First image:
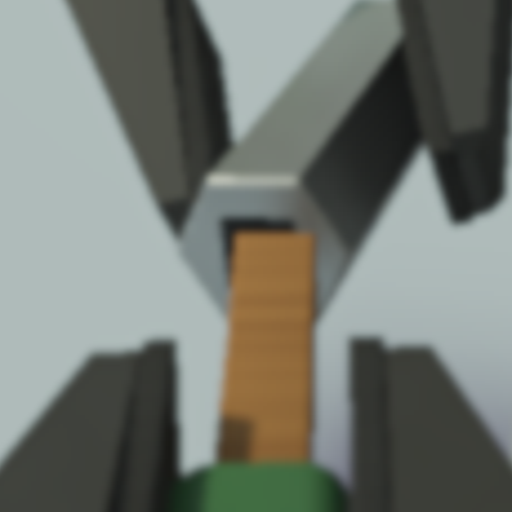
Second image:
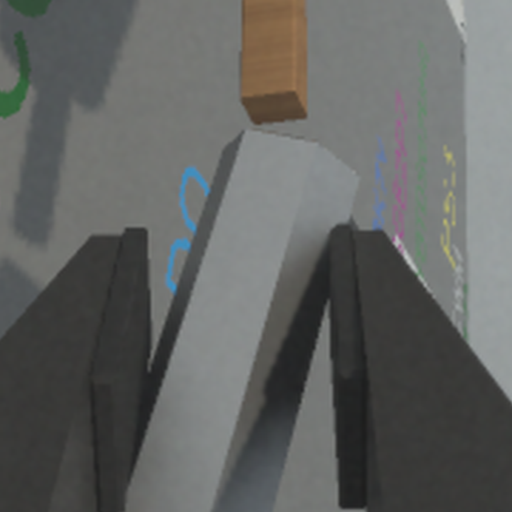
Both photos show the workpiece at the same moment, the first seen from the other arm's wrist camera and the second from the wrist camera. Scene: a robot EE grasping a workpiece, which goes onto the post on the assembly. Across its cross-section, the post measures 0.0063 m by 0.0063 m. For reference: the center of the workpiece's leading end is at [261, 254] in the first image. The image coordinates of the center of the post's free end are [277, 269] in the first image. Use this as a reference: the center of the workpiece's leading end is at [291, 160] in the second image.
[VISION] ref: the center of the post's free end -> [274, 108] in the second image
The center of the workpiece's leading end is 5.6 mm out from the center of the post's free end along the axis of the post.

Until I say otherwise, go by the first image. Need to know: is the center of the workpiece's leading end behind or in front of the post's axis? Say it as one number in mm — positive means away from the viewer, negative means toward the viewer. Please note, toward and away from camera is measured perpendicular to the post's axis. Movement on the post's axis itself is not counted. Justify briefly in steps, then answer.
The first image: leading end at [261, 254], post at [277, 269]
The second image: leading end at [291, 160], post at [274, 108]
Let g be the gap along the axis, d the offset away from the first image's camera, and s the offset to the right in the first image
s ≈ -1.4 mm
In the first image it looks 1.1 mm out along the axis: 0.48 g - 0.88 d - 0.01 s = 1.1
In the second image it looks 5.5 mm out along the axis: 0.87 g + 0.46 d + 0.16 s = 5.5
Solving: g = 5.6 mm, d = 1.8 mm
Answer: 1.8

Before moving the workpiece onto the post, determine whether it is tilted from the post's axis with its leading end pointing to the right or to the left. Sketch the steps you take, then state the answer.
Leading end at [261, 254]
30 mm back along its center line: [361, 112]
If it were straight, that would be at [272, 107]
The difference has a component of 88.1 px to the right
At about 10.27 px/mm, that's 88.1 / 10.27 = 8.6 mm
Its tail end leans asin(8.6 / 30) = 17° that way, so its leading end points to the left
Answer: Left

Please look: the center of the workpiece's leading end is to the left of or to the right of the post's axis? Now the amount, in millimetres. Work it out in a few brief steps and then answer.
Leading end at [261, 254], post at [277, 269]
Gap along the axis ≈ 5.6 mm
Pushed straight on, it lands at [258, 288]
Its miss has a component of 17.1 px to the left
Scale that way ≈ 12.54 px/mm
Offset = 17.1 / 12.54 = 1.4 mm
Answer: 1.4 mm left

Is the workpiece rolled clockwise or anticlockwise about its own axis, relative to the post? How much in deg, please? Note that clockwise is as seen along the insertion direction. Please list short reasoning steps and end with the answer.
Across its leading end, its midline runs from [179, 252] to [345, 257]
Matched to the post, that would run from [178, 244] to [345, 265]
So it's rolled about 6° clockwise
Answer: 6 degrees clockwise
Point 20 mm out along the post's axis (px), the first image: [283, 160]
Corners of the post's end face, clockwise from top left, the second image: [238, 97], [295, 90], [308, 118], [253, 125]
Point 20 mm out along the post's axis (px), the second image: [272, 287]
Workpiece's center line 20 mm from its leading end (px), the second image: [235, 346]
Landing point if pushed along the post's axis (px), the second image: [290, 113]

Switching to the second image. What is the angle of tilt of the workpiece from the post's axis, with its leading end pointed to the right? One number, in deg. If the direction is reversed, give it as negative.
16

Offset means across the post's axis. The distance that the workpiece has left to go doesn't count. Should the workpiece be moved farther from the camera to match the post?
No

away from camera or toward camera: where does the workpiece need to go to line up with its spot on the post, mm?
toward camera, 1.2 mm
